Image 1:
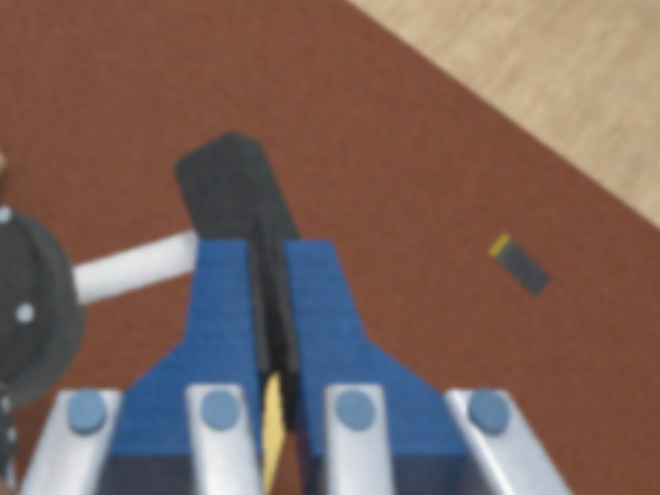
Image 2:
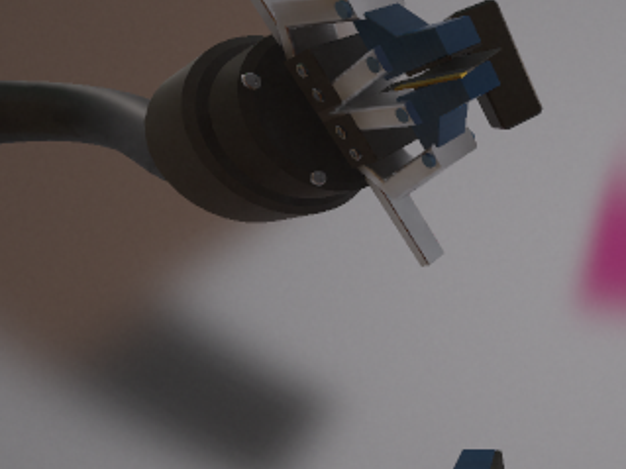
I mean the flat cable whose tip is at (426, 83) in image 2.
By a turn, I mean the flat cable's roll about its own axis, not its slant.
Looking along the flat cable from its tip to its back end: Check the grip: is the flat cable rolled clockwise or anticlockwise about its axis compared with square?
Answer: clockwise

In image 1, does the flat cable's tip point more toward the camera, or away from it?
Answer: away
